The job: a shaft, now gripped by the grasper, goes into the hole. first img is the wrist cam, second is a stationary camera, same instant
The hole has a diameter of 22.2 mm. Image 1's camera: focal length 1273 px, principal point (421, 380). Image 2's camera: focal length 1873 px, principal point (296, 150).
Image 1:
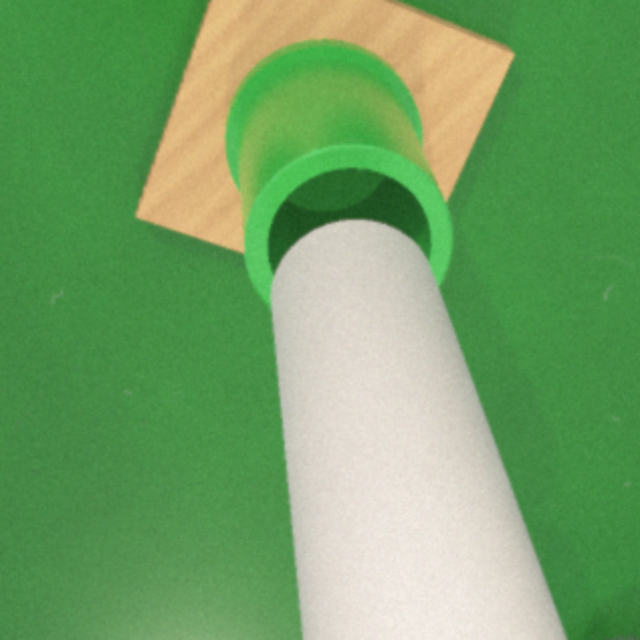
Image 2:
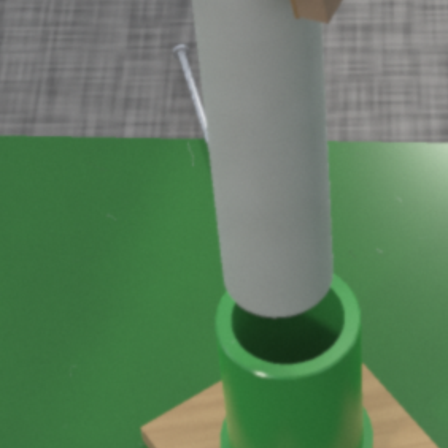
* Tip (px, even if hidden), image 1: (352, 290)
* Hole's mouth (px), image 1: (350, 246)
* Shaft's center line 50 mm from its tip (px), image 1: (404, 520)
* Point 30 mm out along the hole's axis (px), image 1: (375, 350)
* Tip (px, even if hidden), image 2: (278, 279)
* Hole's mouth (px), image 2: (287, 318)
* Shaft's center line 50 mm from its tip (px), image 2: (264, 97)
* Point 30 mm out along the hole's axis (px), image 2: (280, 219)
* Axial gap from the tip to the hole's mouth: 12.2 mm
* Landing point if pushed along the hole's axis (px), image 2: (281, 318)
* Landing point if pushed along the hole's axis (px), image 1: (343, 251)
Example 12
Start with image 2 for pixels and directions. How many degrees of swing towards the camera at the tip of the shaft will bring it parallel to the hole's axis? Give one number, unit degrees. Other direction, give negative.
-0.1
